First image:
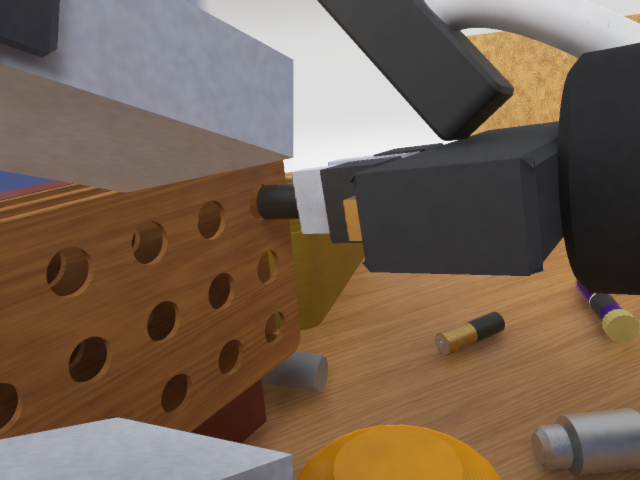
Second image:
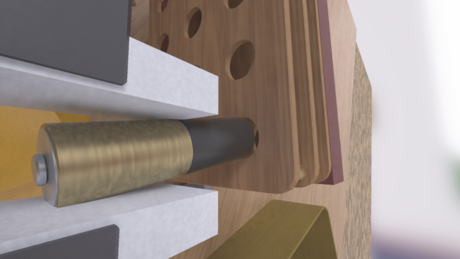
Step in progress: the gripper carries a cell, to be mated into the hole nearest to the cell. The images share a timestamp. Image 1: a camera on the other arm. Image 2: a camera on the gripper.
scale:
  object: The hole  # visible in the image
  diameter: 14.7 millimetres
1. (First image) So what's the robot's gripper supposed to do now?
Tilt the cell's back end 6° down in the image and 7° toward the camera, pivoting on its leading end. Then push it straight in.
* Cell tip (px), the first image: [265, 202]
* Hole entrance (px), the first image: [261, 202]
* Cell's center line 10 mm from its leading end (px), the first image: [286, 201]
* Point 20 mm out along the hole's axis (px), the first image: [300, 205]
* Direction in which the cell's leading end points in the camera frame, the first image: [-0.90, 0.00, 0.44]
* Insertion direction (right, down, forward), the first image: [-0.83, -0.11, 0.54]
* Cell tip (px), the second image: [237, 137]
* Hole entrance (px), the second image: [241, 137]
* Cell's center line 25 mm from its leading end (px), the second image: [177, 147]
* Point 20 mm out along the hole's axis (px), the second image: [195, 134]
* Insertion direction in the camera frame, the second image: [0.69, 0.07, 0.72]
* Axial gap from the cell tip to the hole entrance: 2.2 mm
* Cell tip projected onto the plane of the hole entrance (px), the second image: [241, 137]
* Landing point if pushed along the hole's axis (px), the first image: [261, 202]
